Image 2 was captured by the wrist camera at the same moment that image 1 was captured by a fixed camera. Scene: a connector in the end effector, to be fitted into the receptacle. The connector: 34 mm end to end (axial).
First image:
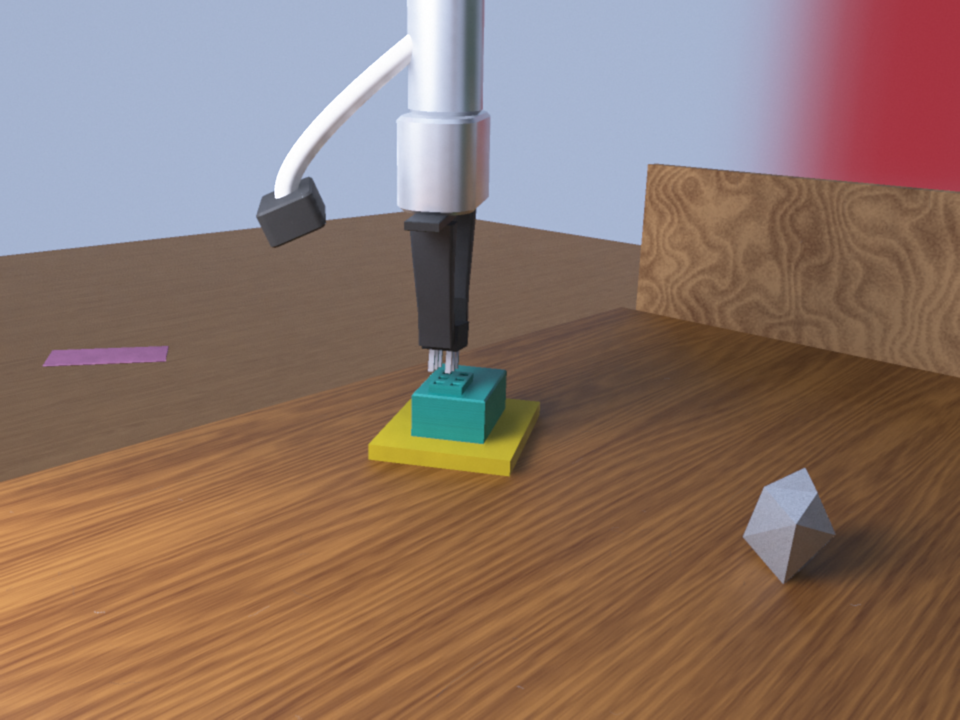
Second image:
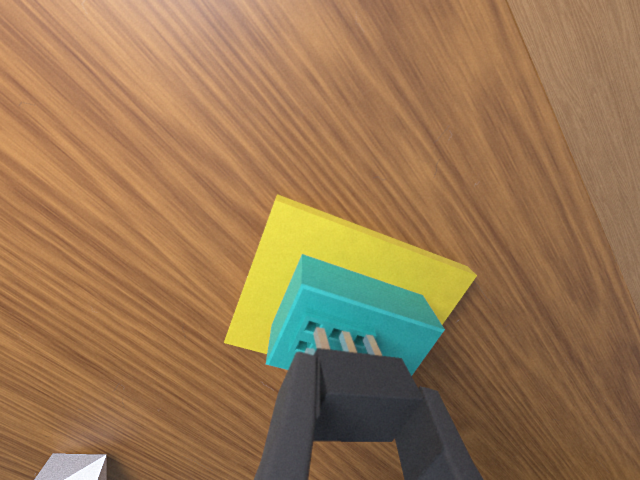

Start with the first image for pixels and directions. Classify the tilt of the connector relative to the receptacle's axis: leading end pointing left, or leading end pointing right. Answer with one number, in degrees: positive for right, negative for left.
-2.6
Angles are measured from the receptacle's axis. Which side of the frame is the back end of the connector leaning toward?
Right
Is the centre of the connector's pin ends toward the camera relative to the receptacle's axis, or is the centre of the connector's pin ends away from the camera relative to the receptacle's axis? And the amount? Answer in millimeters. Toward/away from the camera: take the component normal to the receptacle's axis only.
Away, 1.5 mm
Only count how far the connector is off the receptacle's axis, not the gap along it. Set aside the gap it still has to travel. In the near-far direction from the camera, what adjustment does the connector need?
Move it nearer the camera.
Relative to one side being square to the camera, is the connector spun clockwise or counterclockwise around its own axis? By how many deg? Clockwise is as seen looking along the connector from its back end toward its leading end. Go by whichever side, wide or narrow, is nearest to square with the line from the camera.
Clockwise, 12.2°
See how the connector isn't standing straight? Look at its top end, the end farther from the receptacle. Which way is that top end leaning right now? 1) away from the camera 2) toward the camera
1
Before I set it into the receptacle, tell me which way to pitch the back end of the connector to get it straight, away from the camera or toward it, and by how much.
Toward the camera by 8.8°
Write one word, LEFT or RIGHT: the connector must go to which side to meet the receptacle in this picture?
RIGHT
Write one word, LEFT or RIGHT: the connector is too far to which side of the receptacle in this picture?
LEFT
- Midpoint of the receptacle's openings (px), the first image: [451, 378]
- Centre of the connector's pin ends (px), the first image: [443, 369]
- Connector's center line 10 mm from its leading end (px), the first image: [444, 355]
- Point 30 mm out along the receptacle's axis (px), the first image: [452, 337]
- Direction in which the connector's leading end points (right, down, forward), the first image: [-0.07, 0.99, 0.13]
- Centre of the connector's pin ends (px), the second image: [338, 344]
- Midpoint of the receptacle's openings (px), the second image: [332, 344]
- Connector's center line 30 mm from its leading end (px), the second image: [359, 409]
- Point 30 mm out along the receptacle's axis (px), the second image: [339, 403]
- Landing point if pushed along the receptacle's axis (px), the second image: [337, 335]
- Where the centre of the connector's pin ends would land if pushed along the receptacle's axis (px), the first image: [443, 377]
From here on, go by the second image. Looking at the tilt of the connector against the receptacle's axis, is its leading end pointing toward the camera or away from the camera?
Toward
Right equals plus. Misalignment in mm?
3.0 mm
